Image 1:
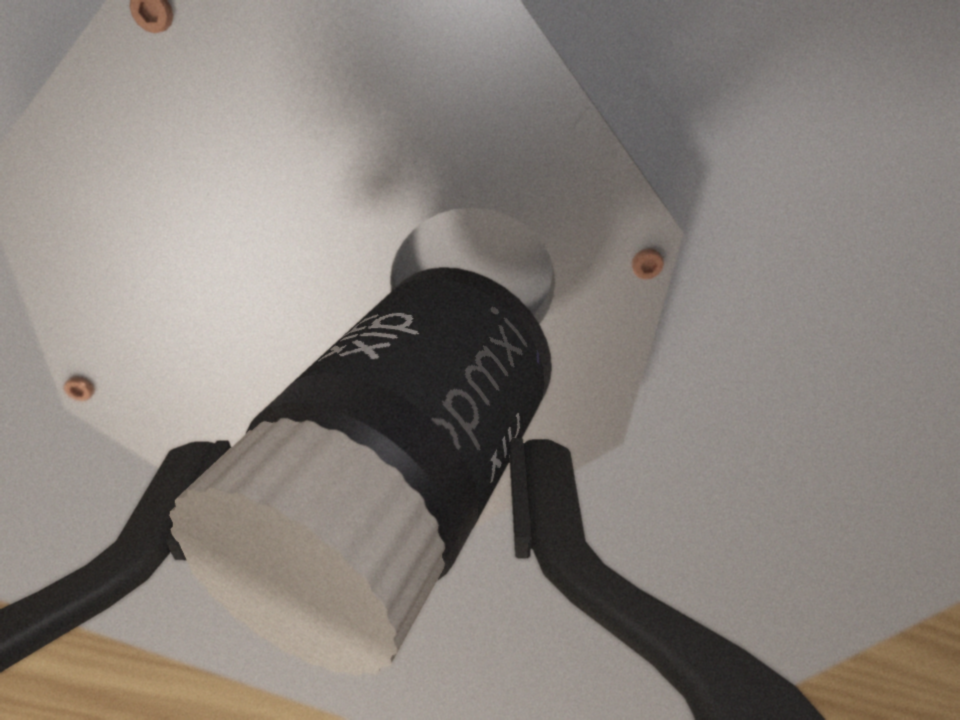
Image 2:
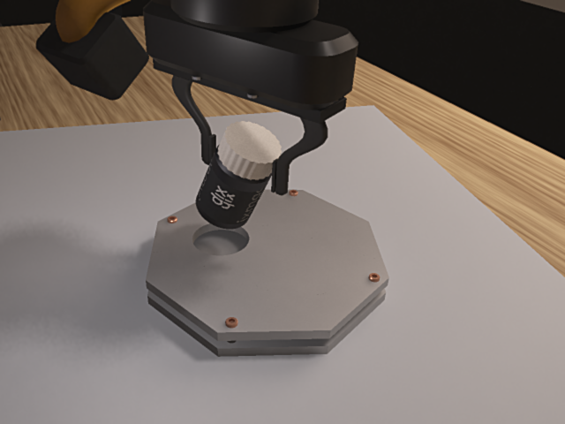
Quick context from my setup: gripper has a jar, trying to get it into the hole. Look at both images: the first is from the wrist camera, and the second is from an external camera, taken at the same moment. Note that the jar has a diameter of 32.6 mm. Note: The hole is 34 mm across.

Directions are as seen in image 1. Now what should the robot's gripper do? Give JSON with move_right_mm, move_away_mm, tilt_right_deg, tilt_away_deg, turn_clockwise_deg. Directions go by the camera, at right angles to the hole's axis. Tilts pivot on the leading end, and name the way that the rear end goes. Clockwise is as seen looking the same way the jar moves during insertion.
{"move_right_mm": 0.5, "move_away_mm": -0.8, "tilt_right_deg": 23, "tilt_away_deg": -2, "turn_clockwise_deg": 0}
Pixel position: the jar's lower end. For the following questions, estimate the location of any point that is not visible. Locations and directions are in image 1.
(468, 345)
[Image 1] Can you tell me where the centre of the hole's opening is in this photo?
(472, 286)
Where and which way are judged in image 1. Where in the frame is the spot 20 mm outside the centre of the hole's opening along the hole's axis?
(471, 339)
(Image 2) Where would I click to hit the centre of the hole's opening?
(220, 238)
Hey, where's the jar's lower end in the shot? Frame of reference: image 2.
(222, 209)
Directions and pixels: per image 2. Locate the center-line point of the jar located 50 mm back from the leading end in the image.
(251, 147)
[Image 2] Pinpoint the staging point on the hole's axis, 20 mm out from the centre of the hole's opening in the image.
(220, 210)
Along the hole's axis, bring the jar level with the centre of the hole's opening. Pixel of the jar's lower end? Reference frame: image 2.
(222, 237)
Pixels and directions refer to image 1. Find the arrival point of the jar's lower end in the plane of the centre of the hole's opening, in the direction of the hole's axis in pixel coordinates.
(470, 290)
